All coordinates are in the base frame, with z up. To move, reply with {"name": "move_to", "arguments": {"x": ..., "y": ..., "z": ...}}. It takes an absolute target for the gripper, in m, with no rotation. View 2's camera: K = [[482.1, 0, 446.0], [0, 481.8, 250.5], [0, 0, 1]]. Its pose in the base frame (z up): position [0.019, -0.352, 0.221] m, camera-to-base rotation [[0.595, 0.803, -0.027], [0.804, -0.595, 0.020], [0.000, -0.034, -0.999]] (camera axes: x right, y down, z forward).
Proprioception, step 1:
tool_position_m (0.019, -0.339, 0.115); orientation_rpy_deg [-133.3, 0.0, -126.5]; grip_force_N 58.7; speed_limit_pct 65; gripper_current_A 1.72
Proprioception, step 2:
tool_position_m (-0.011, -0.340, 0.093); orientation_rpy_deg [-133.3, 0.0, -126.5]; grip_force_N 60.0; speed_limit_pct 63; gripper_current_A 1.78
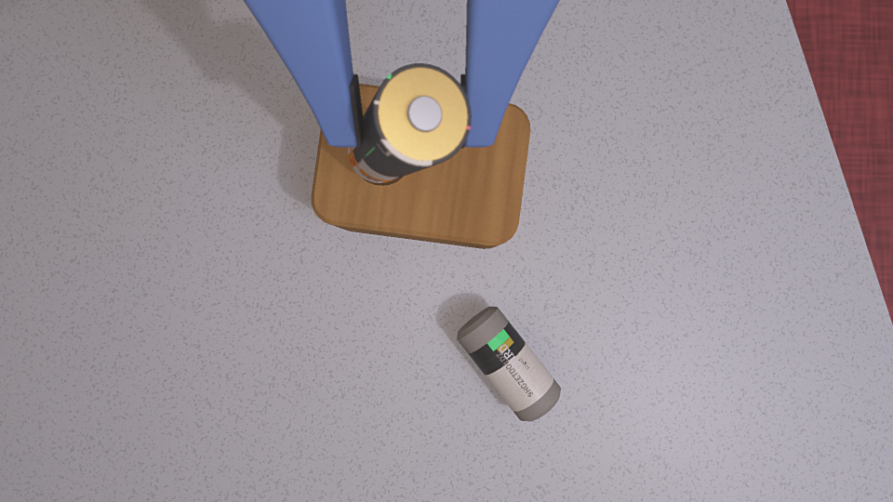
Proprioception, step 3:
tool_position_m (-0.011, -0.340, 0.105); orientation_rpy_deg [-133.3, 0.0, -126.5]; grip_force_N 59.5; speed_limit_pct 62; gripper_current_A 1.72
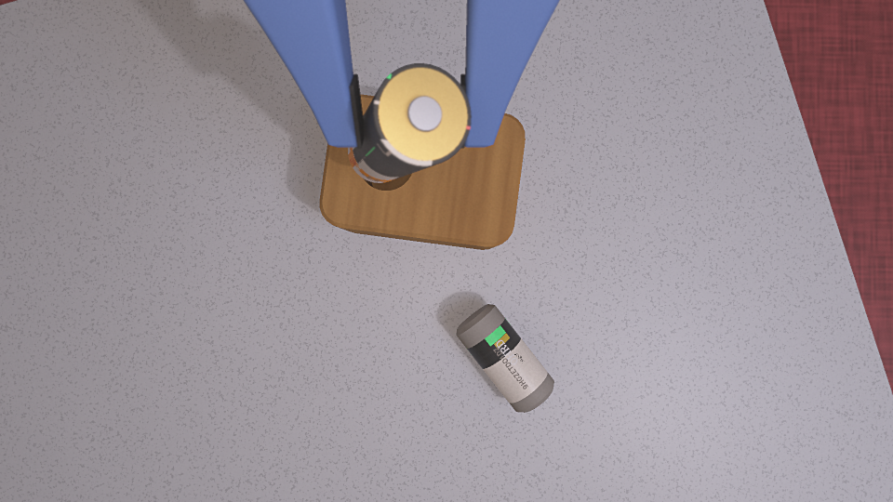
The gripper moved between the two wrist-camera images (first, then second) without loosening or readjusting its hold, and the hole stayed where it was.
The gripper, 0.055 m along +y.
{"name": "move_to", "arguments": {"x": -0.011, "y": -0.285, "z": 0.105}}
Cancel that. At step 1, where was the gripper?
(0.019, -0.339, 0.115)
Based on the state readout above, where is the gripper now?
(-0.011, -0.340, 0.105)
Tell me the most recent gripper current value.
1.72 A
